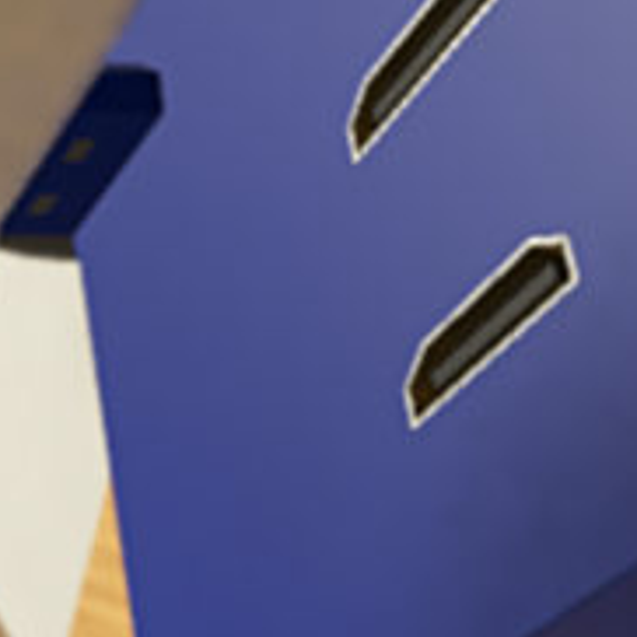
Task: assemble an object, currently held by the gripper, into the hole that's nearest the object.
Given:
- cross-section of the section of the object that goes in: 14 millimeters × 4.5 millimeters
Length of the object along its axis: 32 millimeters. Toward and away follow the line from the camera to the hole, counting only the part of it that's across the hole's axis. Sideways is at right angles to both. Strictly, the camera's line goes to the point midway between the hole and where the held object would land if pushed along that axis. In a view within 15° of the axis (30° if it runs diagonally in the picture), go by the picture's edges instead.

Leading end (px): [115, 145]
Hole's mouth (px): [482, 326]
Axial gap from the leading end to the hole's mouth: 30 mm
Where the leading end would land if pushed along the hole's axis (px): [457, 247]
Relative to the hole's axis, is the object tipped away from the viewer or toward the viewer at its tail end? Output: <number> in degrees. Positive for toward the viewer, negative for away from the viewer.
-2
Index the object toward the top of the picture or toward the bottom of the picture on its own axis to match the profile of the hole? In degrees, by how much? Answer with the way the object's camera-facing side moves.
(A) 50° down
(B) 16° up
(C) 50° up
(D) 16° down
B
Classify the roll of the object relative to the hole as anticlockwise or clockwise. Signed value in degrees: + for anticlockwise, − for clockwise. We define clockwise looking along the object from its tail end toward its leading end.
-16
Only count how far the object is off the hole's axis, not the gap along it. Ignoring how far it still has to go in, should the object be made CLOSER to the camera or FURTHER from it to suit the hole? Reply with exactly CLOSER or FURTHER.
CLOSER
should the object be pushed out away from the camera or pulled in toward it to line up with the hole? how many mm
pulled in toward the camera, 6 mm
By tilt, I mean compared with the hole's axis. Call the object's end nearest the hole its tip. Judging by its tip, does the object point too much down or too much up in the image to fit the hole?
up
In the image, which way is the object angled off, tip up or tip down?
Tip up
